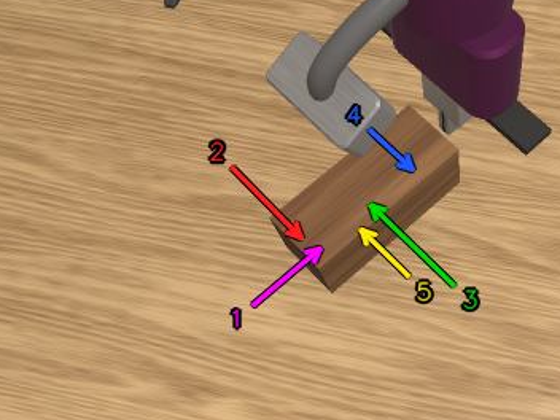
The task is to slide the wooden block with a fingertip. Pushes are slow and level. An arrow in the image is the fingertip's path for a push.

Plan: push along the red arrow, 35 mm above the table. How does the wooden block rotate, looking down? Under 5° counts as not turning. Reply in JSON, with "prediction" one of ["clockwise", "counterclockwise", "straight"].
{"prediction": "counterclockwise"}
